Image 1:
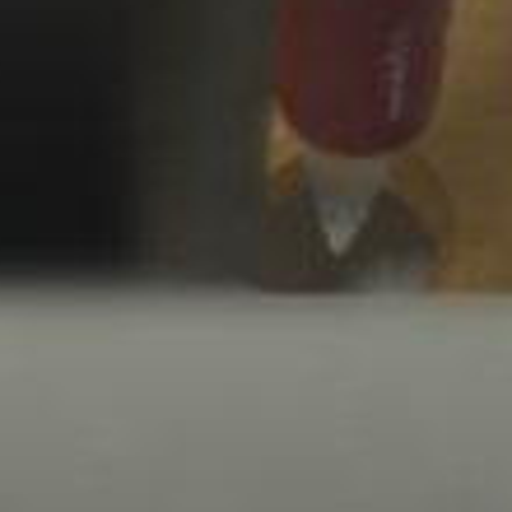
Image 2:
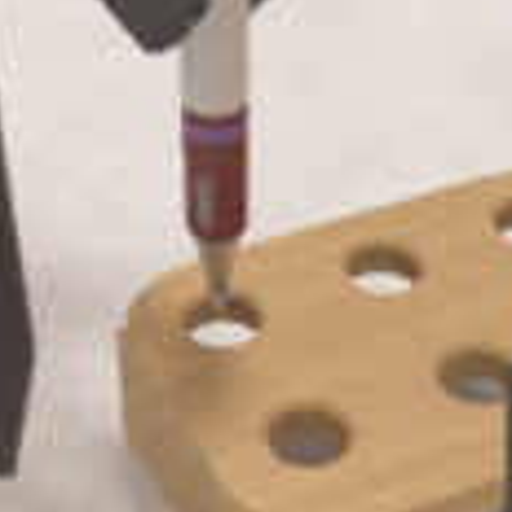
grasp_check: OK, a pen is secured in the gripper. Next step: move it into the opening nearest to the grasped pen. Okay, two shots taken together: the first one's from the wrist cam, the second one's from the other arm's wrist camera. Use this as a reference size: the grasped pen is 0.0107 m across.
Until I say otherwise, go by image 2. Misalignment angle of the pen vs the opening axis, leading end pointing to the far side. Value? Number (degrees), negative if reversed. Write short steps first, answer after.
If it were straight, the pen would be seen about 50° from end-on
It's seen about 42° from end-on
Its upper end leans 50 - 42 = 8° to the near side, so its leading end points to the far side
=> 8
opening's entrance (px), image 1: (340, 230)
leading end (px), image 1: (338, 246)
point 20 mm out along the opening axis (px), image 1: (330, 112)
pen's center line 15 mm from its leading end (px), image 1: (349, 139)
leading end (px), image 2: (218, 310)
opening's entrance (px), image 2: (222, 315)
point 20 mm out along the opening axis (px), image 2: (220, 225)
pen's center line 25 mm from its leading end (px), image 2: (216, 209)
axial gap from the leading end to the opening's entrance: 0.2 mm
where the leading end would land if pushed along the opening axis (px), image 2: (218, 311)
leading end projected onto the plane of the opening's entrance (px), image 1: (338, 247)
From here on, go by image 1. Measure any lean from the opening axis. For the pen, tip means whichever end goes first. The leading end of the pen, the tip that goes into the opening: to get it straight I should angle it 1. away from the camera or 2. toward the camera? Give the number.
1
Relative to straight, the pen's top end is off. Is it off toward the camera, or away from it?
away
